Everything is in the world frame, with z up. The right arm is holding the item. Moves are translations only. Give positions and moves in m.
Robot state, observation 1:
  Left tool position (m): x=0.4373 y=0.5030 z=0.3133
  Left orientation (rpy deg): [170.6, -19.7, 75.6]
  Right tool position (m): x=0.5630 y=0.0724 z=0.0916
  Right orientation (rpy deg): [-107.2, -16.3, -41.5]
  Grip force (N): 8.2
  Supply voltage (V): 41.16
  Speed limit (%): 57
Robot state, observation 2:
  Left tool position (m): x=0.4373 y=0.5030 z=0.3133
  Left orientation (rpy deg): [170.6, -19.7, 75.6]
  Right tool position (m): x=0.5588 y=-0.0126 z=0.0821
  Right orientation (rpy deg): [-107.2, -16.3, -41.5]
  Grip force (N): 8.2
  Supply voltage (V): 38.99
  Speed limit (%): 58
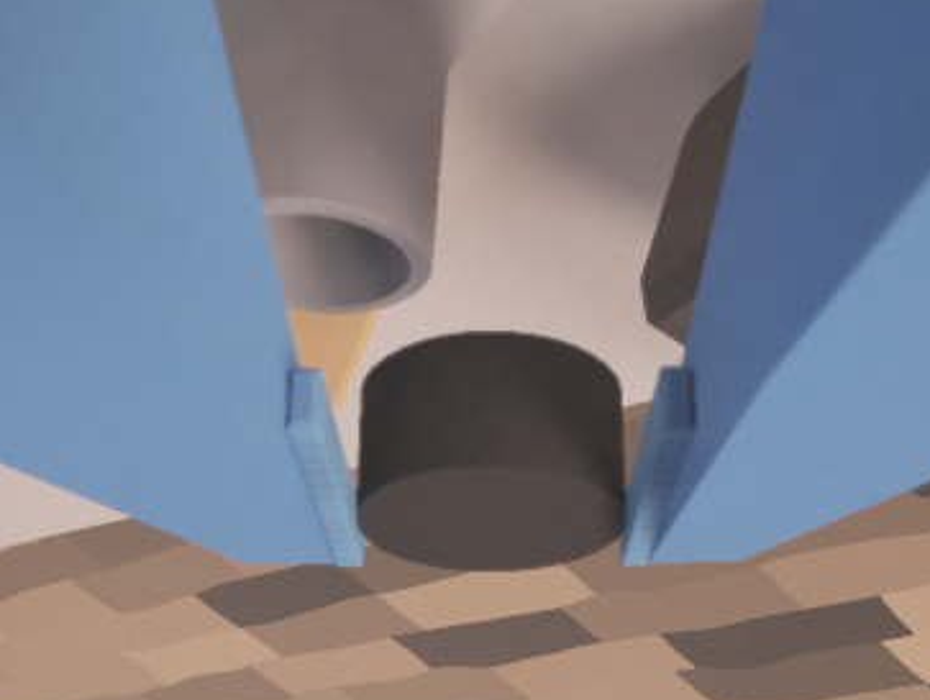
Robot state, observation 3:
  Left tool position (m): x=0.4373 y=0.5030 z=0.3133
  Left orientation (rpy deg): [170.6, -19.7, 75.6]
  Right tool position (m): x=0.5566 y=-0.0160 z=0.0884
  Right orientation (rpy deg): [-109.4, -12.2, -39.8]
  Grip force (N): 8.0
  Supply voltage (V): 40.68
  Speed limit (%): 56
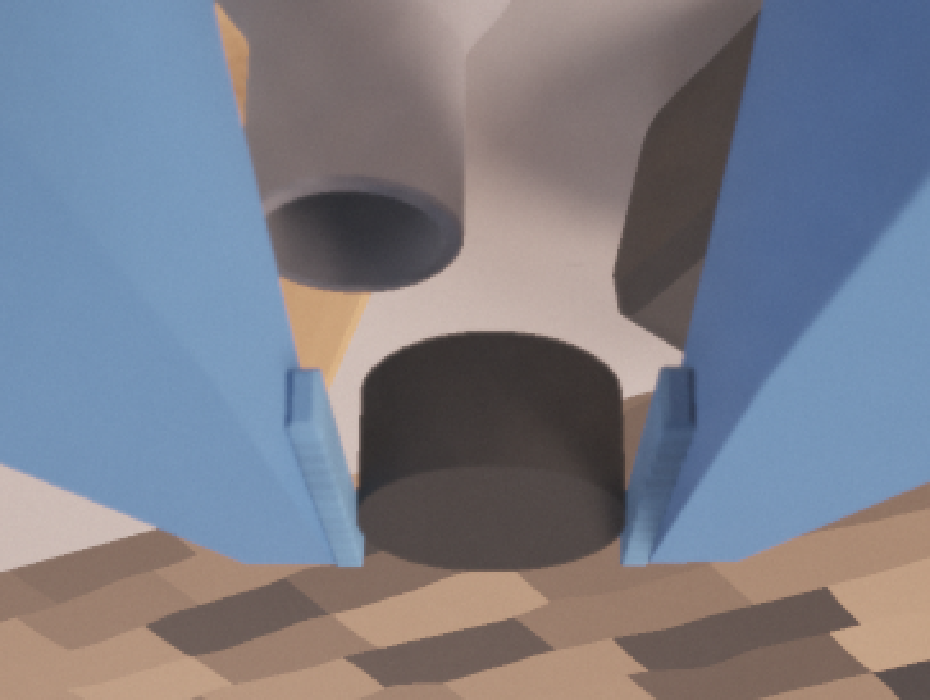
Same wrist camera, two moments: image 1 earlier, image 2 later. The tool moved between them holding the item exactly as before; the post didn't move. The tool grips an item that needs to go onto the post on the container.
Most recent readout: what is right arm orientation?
[-109.4, -12.2, -39.8]
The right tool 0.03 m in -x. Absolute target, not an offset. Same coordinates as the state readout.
x=0.5266 y=-0.0160 z=0.0884
